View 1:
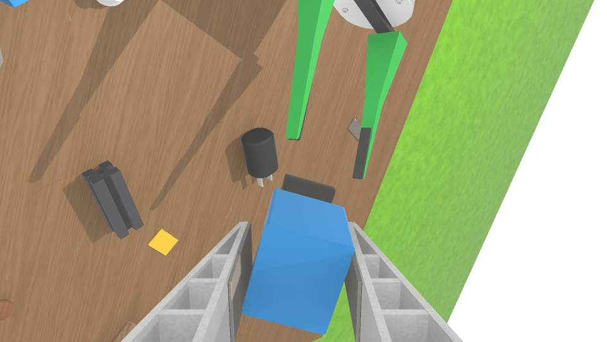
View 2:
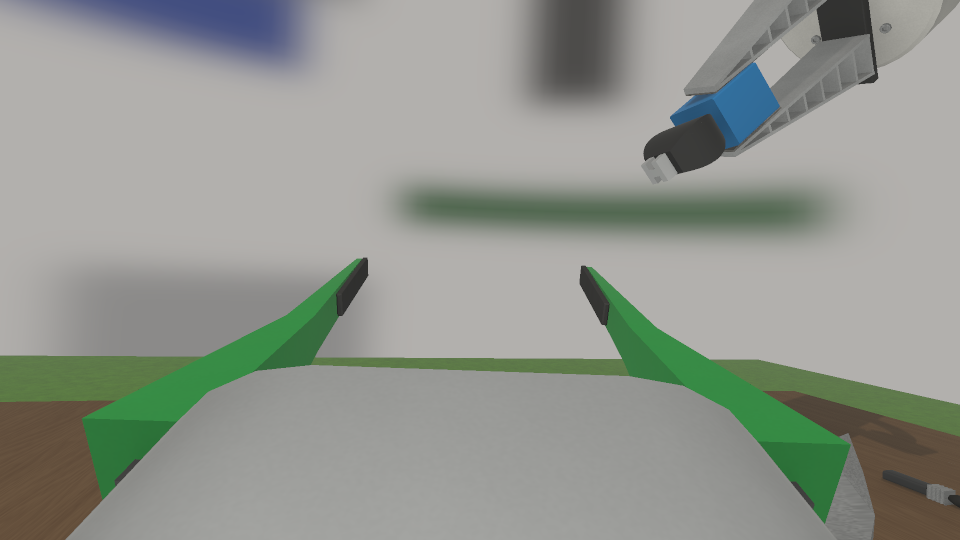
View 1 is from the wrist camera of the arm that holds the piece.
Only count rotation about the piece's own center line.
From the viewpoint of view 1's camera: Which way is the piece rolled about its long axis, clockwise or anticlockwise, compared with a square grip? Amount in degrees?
16 deg clockwise
